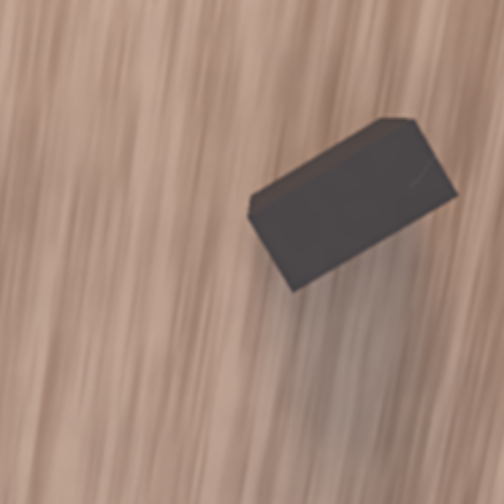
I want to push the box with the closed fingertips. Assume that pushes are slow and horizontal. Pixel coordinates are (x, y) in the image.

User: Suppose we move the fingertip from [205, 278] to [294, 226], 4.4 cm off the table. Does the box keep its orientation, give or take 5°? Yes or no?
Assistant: Yes
